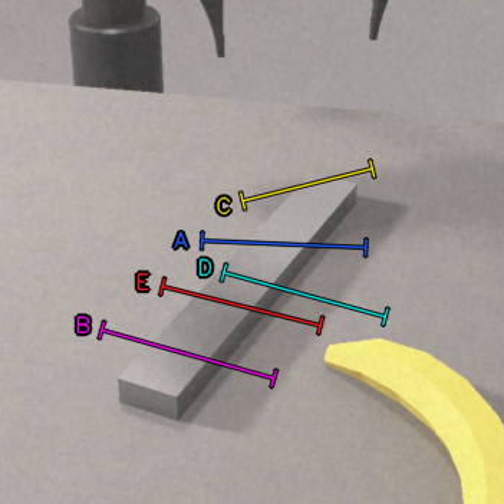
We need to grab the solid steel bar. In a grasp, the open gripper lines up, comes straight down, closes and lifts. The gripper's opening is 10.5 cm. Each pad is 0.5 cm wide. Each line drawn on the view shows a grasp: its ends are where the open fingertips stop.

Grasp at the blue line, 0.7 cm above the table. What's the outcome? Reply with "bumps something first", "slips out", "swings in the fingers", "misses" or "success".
swings in the fingers
